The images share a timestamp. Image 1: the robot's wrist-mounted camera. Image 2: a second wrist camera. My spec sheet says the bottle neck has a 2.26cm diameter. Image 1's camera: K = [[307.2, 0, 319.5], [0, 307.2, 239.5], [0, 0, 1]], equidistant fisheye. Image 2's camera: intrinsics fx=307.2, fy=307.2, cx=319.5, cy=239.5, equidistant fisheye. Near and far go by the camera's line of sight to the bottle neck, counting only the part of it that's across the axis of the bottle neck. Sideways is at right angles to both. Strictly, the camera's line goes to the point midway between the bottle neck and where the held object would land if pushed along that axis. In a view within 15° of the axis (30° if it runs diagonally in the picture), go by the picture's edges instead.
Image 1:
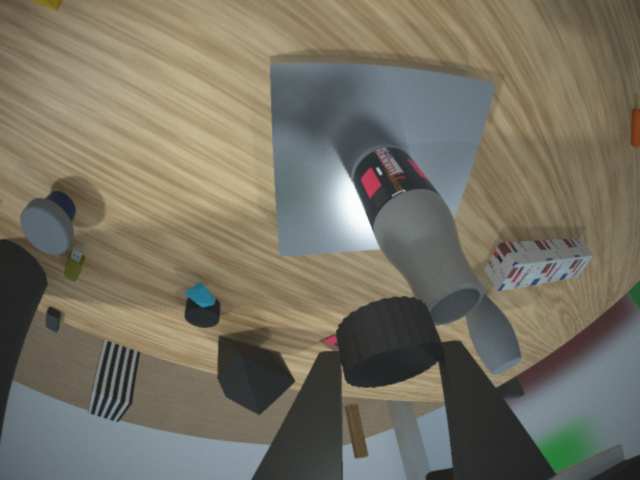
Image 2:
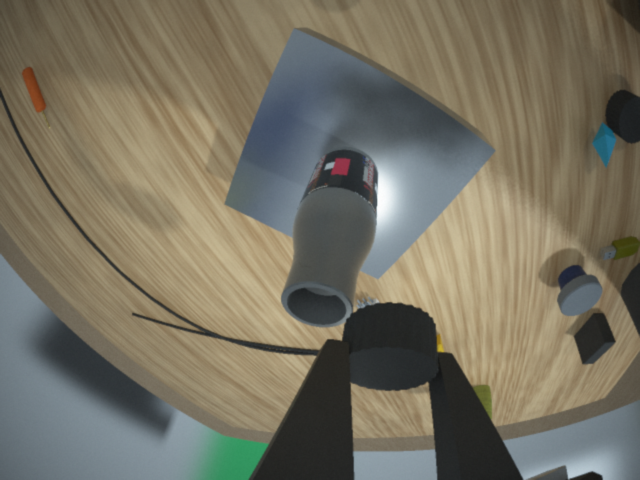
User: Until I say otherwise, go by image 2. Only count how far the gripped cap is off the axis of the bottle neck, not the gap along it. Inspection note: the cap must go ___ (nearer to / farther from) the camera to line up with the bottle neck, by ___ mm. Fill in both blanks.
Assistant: Nearer to, 7.5 mm

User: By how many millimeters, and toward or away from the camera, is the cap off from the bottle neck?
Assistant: 7.5 mm away from the camera.
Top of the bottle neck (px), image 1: (455,306)
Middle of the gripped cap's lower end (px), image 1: (382,325)
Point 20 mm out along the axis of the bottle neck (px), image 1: (479,359)
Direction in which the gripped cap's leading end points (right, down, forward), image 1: [-0.14, -0.67, 0.73]
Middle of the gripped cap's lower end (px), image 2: (389,330)
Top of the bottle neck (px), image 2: (316,307)
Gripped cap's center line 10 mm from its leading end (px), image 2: (388,357)
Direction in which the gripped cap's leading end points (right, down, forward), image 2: [0.18, -0.64, 0.75]
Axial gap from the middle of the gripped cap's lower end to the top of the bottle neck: 0.2 mm
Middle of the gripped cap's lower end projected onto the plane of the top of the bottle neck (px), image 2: (389,330)
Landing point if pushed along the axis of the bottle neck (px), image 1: (382,324)

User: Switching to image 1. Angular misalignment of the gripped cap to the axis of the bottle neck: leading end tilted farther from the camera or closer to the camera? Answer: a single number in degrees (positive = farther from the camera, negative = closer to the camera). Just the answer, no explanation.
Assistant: 0
